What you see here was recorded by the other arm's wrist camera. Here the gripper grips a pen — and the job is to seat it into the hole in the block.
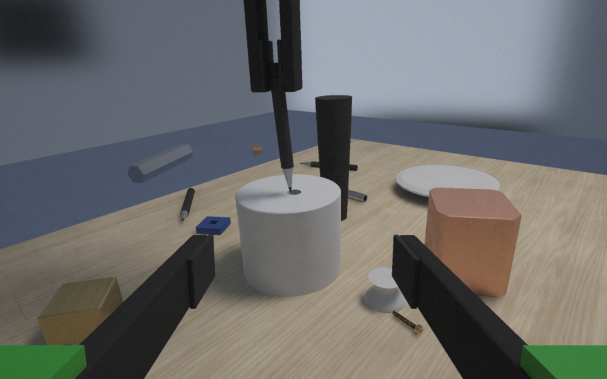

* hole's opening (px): (294, 192)
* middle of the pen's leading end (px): (290, 192)
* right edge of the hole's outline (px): (301, 191)
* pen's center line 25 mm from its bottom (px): (286, 160)
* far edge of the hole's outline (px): (293, 189)
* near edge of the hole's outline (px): (294, 194)
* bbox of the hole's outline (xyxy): [286, 189, 301, 194]
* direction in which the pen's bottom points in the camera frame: [0.10, 0.93, 0.35]
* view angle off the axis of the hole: 69°
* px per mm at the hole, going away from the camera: 0.5
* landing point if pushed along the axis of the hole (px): (290, 194)
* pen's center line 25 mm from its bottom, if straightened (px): (288, 160)

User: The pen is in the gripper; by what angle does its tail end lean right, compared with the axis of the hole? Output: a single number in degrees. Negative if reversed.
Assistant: -3

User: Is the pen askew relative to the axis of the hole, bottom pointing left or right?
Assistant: right

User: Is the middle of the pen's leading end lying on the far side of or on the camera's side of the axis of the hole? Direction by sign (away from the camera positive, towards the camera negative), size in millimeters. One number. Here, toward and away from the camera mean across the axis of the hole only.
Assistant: -3.8

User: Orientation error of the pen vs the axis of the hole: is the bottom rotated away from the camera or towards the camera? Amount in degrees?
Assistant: towards, 1°
